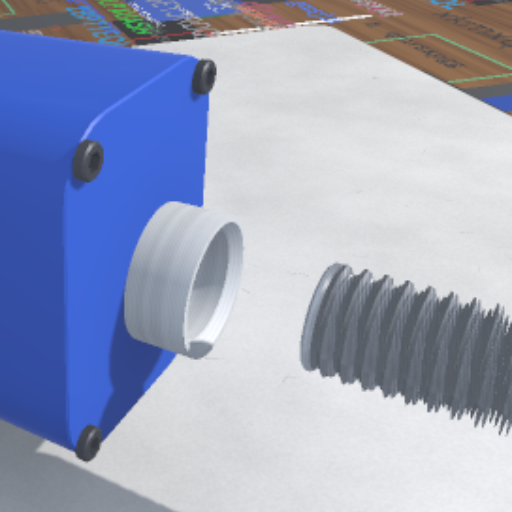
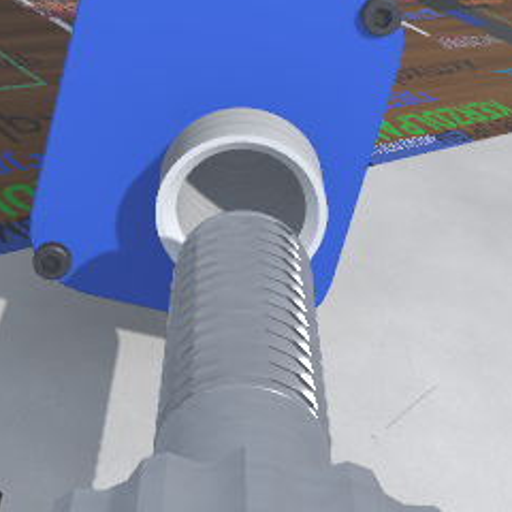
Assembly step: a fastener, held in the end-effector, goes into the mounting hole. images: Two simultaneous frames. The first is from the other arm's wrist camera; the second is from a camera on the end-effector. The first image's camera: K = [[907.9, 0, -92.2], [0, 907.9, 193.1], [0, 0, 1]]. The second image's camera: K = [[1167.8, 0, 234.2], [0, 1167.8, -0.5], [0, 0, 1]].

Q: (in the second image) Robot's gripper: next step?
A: It's lined up and straight, so guide it straight in.

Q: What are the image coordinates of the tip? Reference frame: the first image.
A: x=319, y=315

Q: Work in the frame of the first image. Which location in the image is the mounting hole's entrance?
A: x=216, y=287

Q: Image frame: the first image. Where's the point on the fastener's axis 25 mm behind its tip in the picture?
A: x=487, y=365

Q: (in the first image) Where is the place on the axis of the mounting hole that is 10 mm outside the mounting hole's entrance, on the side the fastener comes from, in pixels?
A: x=271, y=303

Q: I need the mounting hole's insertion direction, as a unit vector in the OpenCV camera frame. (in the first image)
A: [-0.77, -0.22, 0.60]

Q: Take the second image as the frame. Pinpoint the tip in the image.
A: x=242, y=269

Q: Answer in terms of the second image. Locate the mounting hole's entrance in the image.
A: x=241, y=214

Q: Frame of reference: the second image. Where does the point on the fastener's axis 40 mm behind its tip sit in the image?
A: x=242, y=447

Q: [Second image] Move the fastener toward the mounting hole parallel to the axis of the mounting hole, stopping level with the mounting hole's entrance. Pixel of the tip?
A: x=241, y=212

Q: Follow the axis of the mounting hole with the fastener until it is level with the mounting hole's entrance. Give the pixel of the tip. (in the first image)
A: x=216, y=286
